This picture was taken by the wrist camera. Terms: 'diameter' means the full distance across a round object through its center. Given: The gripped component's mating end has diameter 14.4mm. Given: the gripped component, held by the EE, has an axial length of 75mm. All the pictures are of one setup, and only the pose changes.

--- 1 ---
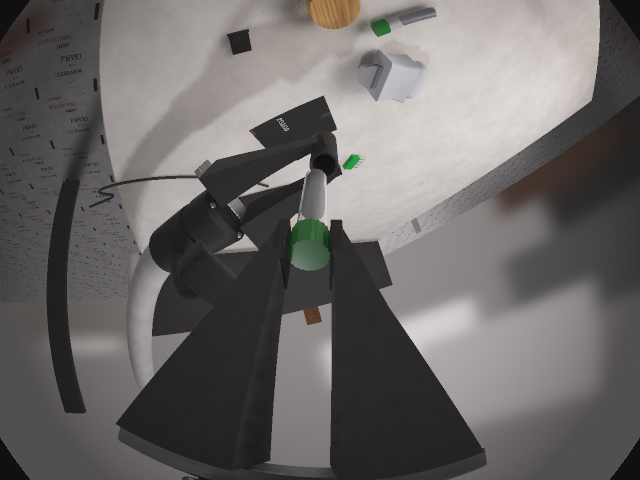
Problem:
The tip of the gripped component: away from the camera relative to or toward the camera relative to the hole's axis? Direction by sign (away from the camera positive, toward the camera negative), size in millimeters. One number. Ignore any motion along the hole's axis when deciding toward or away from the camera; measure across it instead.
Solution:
5
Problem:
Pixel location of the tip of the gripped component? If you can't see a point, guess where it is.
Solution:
(315, 177)
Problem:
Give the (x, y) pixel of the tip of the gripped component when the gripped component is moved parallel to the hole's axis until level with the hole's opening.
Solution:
(316, 171)

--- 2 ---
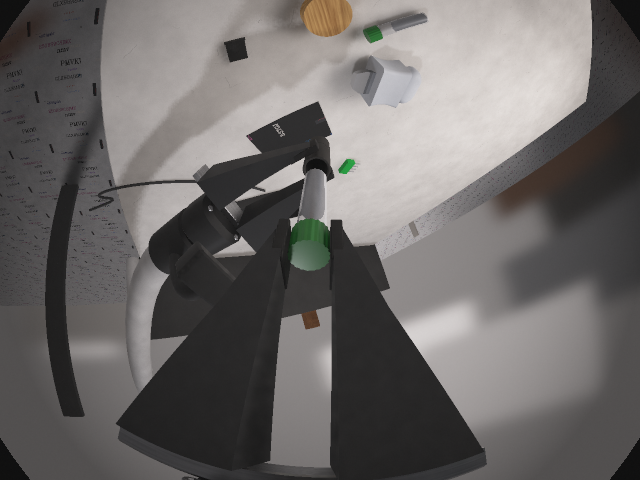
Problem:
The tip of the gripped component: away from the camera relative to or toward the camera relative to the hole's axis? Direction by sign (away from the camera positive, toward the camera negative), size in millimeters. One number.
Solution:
0
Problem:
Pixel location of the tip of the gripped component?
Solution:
(315, 177)
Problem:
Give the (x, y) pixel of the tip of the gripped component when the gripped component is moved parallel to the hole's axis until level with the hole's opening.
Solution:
(316, 169)

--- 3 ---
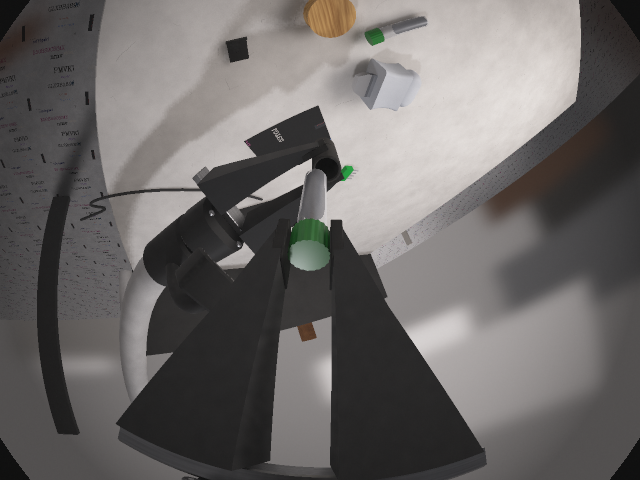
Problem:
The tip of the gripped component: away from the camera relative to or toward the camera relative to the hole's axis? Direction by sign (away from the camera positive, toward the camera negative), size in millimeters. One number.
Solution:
3
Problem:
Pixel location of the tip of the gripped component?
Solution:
(315, 177)
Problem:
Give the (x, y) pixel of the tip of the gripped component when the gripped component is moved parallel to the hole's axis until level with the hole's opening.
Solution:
(315, 174)

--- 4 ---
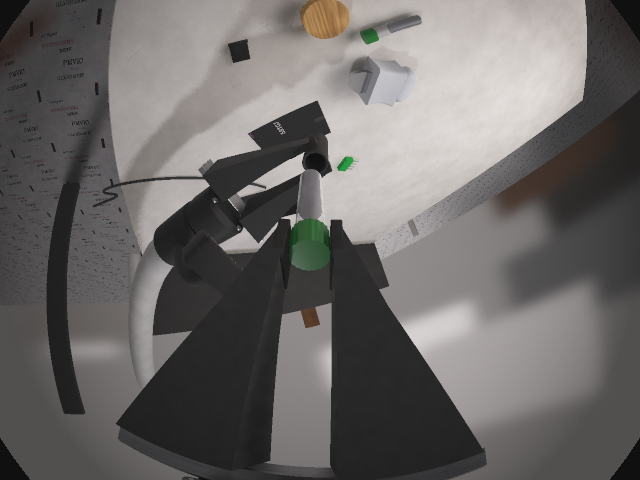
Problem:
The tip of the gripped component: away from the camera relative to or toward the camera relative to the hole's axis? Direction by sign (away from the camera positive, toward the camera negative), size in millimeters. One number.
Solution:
0
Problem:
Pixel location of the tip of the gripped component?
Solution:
(310, 178)
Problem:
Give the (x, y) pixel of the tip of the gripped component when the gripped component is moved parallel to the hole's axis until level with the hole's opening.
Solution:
(312, 163)

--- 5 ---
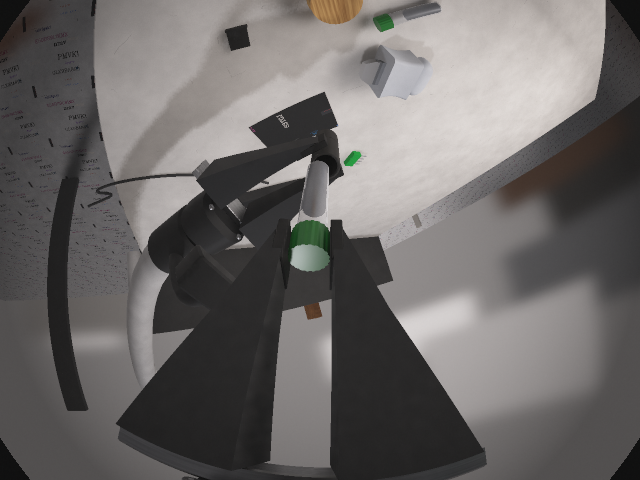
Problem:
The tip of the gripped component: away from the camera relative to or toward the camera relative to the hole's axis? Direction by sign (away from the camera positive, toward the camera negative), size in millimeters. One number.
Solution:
0
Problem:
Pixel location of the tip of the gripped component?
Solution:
(318, 169)
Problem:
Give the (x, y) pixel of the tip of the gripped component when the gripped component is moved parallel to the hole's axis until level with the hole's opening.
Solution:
(318, 166)

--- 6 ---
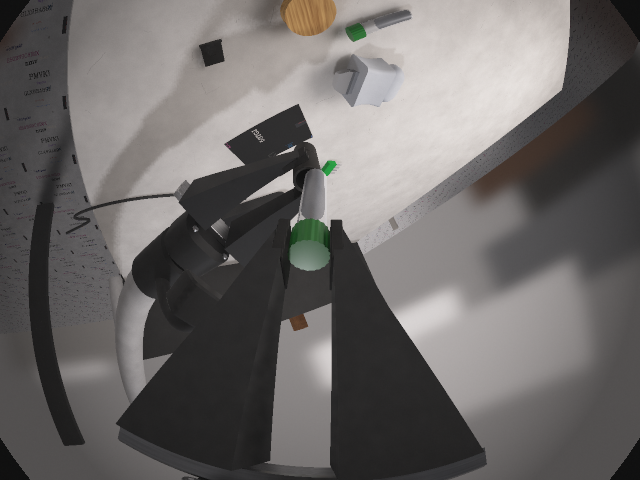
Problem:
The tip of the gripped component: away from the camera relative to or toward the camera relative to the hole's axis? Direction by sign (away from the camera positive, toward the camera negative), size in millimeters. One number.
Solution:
-1
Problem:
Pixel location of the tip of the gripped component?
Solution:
(315, 177)
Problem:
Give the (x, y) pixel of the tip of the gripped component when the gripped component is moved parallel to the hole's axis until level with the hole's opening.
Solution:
(315, 177)
